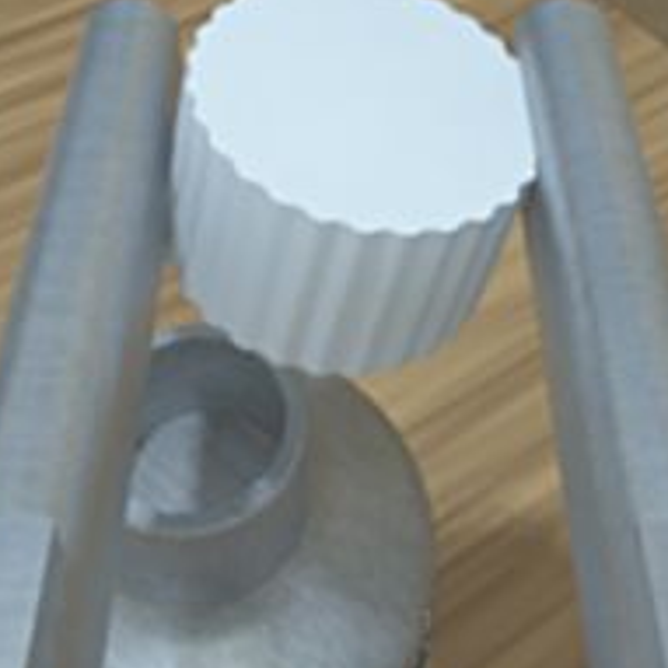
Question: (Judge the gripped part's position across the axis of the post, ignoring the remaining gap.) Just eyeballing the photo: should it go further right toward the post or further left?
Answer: It should go further left.
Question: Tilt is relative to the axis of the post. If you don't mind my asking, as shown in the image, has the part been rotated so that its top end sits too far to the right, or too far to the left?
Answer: Its top end sits 12° too far to the right.
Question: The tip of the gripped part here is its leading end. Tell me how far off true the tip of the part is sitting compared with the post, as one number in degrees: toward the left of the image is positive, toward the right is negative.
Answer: 12°
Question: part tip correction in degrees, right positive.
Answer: 12
